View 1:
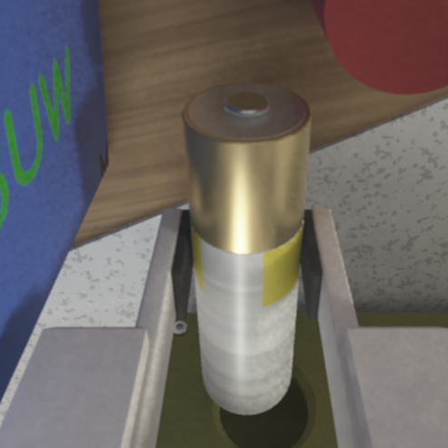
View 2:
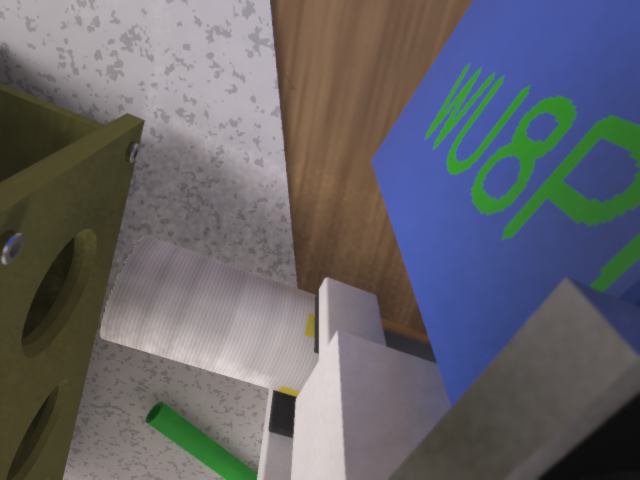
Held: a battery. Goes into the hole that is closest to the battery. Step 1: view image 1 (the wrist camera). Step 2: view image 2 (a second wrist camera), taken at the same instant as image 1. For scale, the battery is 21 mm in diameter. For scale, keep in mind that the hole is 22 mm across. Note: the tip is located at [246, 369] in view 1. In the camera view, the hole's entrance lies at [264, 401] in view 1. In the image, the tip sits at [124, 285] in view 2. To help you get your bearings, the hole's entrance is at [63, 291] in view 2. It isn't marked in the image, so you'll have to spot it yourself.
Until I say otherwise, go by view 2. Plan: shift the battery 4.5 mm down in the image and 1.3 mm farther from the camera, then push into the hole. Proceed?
Yes. It's already straight, so go ahead.
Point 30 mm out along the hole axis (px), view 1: [266, 321]
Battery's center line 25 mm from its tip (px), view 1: [246, 297]
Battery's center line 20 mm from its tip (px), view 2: [223, 317]
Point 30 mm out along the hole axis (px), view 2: [216, 339]
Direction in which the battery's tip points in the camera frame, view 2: [-0.92, -0.35, -0.20]
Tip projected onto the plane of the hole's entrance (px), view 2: [72, 268]
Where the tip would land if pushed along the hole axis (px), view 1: [246, 393]
